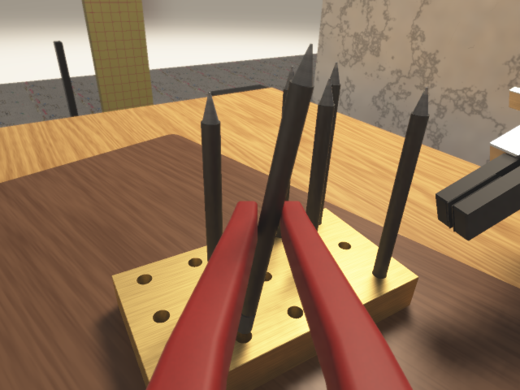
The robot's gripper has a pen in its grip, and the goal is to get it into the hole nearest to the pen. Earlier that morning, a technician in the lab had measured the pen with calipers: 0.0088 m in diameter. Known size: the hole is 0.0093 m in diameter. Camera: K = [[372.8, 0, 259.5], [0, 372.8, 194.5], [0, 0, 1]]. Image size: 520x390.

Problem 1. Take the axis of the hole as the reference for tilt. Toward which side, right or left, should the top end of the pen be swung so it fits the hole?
left

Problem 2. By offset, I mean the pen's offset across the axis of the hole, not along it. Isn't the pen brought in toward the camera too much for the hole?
No
